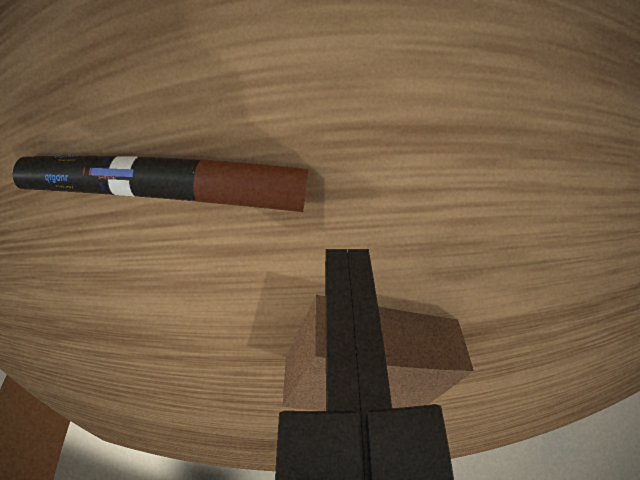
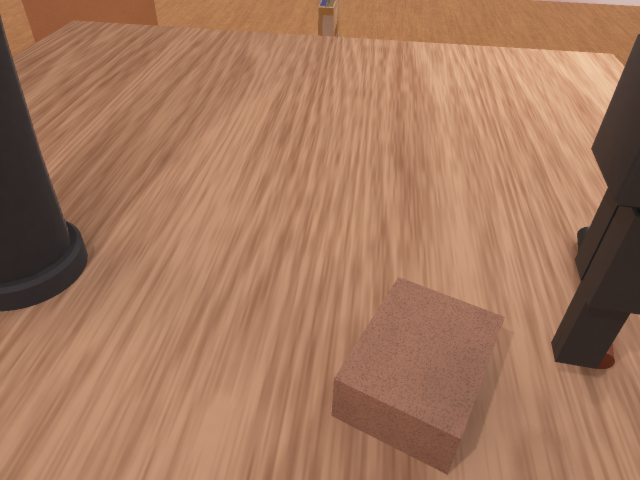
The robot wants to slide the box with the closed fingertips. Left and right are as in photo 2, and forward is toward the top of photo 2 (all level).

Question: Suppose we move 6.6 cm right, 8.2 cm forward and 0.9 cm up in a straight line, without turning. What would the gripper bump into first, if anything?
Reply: Nothing
